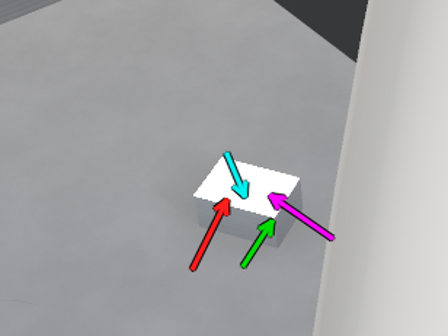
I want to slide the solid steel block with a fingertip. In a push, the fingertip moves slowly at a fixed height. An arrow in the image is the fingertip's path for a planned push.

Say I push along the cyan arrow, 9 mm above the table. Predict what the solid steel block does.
It slides, and turns counterclockwise by about 25° (seen from above).
